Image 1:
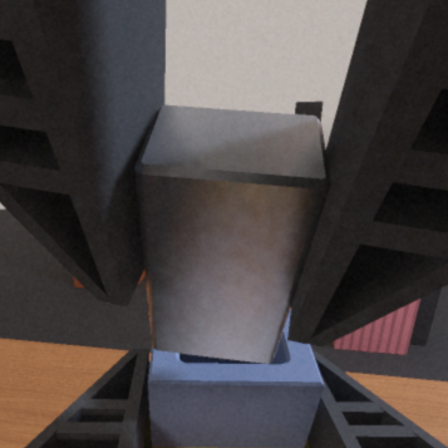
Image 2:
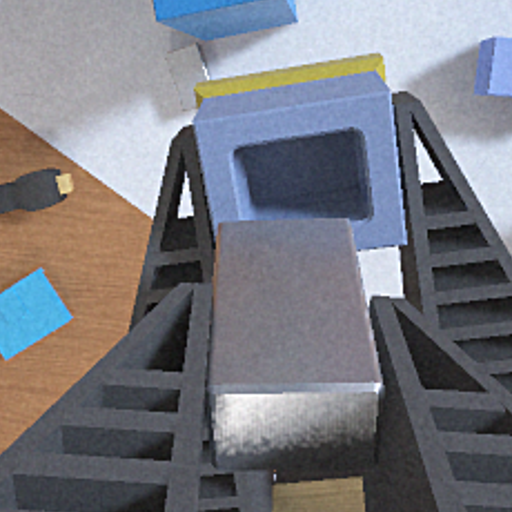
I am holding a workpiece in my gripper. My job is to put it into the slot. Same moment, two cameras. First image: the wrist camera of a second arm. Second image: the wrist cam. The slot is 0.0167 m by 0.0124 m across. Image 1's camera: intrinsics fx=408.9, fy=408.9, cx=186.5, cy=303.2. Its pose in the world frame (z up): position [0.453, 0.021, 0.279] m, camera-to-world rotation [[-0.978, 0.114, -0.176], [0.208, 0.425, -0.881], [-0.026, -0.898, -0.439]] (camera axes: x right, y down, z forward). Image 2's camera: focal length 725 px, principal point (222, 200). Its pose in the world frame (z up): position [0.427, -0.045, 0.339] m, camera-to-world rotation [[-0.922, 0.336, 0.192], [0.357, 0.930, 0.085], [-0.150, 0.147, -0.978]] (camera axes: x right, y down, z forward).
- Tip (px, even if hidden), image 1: (215, 323)
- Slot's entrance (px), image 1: (230, 334)
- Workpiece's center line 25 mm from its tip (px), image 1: (232, 161)
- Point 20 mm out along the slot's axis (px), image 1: (242, 221)
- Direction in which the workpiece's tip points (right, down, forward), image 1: [-0.01, 0.64, 0.77]
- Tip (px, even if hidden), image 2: (284, 256)
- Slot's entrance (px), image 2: (301, 185)
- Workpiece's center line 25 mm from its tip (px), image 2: (293, 413)
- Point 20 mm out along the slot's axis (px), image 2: (306, 244)
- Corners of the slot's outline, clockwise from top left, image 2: (230, 149), (360, 129), (371, 220), (246, 237)
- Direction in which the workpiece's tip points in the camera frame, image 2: [0.04, -0.53, 0.85]
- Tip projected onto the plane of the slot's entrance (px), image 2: (284, 233)
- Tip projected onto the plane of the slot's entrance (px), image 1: (212, 362)
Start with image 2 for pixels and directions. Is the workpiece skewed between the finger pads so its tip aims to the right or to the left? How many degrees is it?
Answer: 0.0°
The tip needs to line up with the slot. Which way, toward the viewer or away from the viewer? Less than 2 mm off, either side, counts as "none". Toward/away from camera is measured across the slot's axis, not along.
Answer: Toward
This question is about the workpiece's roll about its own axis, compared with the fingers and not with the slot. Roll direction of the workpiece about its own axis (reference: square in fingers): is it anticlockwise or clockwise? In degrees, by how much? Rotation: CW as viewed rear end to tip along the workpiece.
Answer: Anticlockwise, 6.6°
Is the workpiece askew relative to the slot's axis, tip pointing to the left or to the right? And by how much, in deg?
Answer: Left, 1.2°
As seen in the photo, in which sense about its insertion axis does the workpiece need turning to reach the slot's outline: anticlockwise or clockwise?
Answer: anticlockwise
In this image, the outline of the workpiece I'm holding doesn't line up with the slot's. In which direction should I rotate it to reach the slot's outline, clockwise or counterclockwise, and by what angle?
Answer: Counterclockwise, 7.4°.
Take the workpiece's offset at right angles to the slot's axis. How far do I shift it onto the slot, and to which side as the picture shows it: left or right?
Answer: 2.5 mm to the right
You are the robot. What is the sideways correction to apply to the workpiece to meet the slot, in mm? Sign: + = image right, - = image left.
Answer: +2.5 mm
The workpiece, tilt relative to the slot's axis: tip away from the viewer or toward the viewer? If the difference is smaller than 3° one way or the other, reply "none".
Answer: Toward
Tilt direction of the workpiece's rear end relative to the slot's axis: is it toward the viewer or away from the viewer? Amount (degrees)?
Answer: Away, 13.1°
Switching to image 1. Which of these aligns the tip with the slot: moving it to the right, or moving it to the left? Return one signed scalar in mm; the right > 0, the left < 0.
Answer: 2.4
